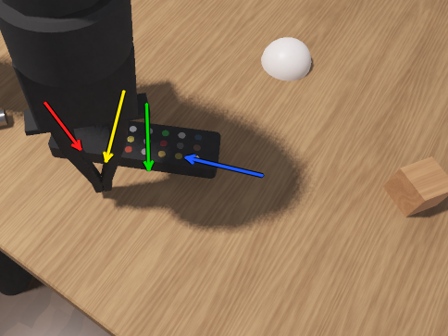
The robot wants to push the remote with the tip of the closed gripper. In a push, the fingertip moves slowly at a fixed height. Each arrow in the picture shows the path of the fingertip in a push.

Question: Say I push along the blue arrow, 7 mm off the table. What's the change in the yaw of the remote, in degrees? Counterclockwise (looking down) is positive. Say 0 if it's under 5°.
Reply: 0
